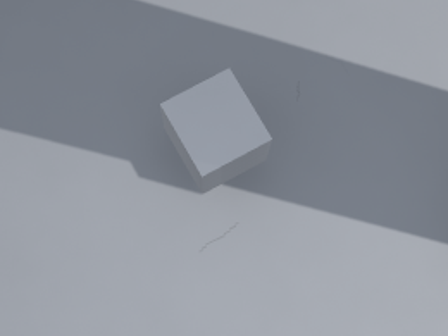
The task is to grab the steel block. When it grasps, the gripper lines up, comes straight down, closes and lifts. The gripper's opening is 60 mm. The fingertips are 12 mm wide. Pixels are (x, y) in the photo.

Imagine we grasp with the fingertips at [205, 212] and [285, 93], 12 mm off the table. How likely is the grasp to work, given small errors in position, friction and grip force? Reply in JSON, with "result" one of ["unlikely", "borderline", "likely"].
{"result": "borderline"}
